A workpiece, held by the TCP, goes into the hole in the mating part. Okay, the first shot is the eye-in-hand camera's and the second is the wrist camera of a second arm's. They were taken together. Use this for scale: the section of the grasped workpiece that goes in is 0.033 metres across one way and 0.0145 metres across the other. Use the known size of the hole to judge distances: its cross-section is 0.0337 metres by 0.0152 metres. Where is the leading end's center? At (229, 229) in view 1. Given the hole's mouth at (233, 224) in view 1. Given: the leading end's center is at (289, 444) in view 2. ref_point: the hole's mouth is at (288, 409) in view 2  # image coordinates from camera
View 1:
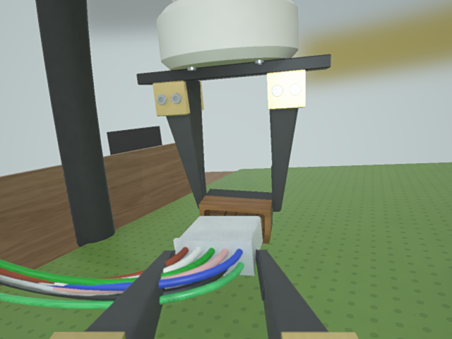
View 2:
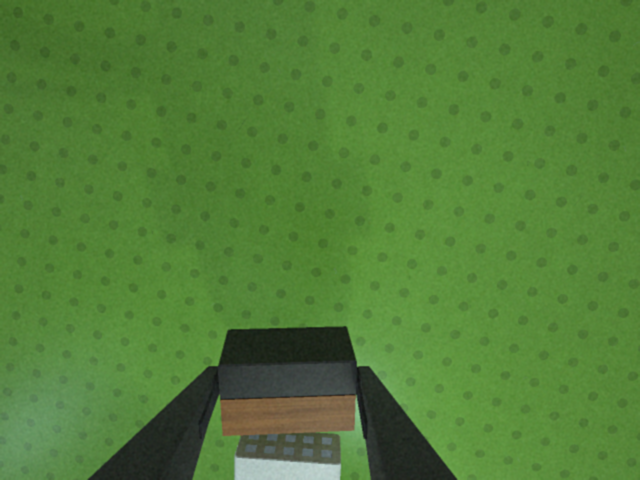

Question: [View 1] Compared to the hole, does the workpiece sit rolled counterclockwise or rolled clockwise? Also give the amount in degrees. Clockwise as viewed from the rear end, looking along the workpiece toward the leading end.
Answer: Counterclockwise, 6.1°
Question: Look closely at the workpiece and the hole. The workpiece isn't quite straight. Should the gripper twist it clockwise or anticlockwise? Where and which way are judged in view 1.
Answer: clockwise
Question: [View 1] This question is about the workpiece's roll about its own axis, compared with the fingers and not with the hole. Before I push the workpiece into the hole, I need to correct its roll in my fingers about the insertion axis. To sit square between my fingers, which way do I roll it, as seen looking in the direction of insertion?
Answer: Clockwise
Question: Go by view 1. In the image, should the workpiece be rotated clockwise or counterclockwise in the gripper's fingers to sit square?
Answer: clockwise
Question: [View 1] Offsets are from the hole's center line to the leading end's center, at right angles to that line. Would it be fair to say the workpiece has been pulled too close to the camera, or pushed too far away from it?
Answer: pulled
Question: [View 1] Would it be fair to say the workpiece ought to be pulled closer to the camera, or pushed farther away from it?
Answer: pushed
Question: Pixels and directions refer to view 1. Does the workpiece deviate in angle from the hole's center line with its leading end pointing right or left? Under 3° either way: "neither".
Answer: Right
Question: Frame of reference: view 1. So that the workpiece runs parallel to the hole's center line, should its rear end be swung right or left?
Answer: Right
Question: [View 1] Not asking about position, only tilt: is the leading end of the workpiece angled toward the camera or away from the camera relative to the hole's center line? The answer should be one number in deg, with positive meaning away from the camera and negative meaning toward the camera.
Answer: 4.0
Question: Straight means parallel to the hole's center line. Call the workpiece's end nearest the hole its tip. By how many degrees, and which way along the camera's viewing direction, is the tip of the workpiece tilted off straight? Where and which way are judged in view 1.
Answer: 4.0° away from the camera
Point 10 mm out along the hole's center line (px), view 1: (230, 233)
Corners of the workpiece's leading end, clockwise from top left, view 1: (198, 216), (260, 216), (263, 243), (201, 241)
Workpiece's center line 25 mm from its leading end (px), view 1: (215, 252)
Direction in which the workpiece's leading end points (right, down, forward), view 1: [0.28, -0.22, 0.93]
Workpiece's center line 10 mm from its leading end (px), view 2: (288, 471)
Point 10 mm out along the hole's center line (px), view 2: (289, 435)
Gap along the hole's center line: 10.9 mm
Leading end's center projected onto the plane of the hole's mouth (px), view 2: (289, 416)
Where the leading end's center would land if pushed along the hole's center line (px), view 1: (233, 219)
